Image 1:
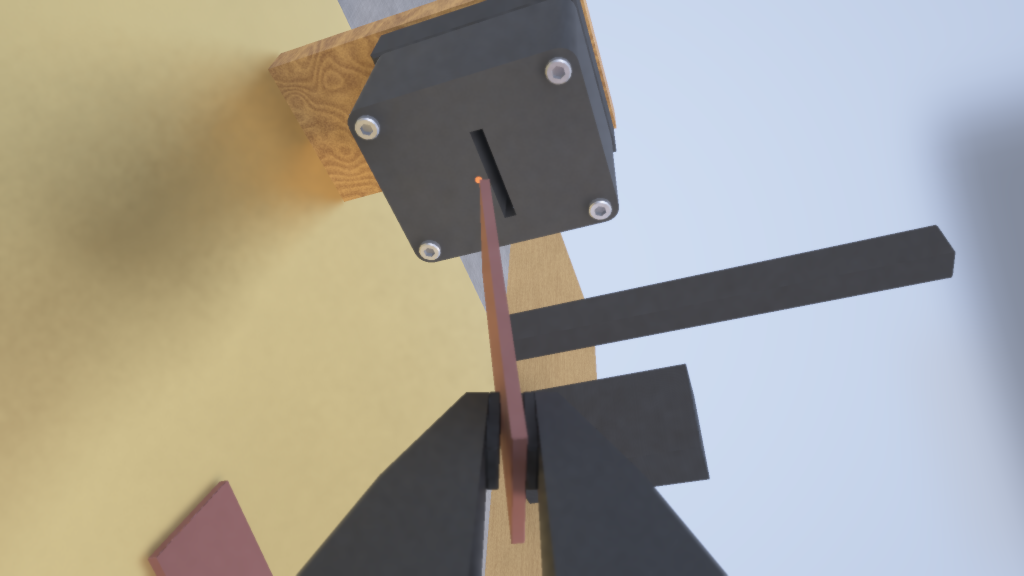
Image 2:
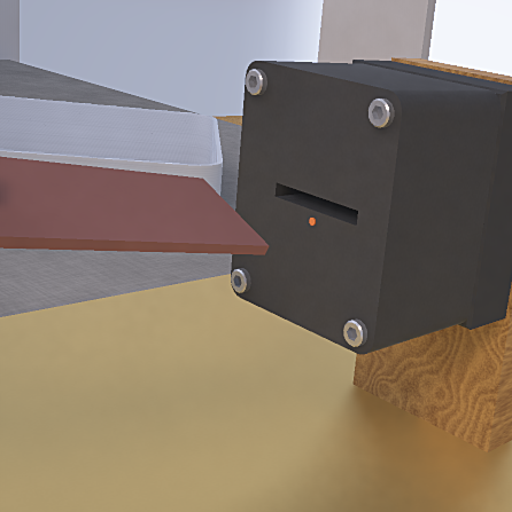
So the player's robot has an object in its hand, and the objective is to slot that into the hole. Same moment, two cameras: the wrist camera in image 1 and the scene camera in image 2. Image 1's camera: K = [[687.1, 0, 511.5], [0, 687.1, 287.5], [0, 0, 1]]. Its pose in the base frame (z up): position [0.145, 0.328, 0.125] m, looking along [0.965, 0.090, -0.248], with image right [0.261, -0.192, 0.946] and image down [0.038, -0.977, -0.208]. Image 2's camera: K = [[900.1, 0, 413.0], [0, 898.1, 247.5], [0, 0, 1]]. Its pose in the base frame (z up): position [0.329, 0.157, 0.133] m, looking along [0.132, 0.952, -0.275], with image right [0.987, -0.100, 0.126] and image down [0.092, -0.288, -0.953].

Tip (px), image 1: (485, 227)
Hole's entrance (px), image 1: (494, 175)
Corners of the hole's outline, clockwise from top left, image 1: (469, 132), (482, 128), (516, 215), (504, 218)
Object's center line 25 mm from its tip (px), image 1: (492, 285)
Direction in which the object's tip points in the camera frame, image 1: [-0.10, -0.60, 0.79]
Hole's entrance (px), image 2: (314, 203)
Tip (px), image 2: (233, 215)
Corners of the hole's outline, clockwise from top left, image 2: (276, 182), (358, 210), (356, 225), (275, 196)
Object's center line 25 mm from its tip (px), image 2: (140, 208)
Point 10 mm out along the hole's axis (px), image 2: (284, 207)
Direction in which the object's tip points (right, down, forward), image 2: [0.62, 0.02, 0.79]
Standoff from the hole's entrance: 26 mm
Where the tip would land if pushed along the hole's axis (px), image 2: (314, 204)
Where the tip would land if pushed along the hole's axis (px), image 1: (493, 175)
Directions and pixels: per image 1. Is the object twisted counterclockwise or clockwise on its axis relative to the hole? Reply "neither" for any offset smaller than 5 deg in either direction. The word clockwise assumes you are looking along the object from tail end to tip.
Clockwise
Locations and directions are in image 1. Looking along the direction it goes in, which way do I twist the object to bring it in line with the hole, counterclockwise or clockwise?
Twist it 18.9° counterclockwise.
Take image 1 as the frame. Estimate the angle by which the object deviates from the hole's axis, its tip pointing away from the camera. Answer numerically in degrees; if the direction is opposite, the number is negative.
4.4
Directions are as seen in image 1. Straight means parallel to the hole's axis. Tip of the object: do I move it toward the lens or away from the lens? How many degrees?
Toward the lens, 4.4°
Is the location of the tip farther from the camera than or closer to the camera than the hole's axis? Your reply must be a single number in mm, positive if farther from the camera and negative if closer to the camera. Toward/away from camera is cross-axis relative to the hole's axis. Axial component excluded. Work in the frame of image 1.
0
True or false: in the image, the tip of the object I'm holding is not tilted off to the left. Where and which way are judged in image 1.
False
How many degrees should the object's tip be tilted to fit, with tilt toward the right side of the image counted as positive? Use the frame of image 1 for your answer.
8.3°
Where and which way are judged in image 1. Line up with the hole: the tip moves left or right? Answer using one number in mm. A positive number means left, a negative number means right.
0
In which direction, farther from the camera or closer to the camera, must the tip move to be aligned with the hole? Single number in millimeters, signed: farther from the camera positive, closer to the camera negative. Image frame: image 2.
0
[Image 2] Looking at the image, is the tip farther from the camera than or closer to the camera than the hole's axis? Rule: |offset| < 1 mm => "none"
none
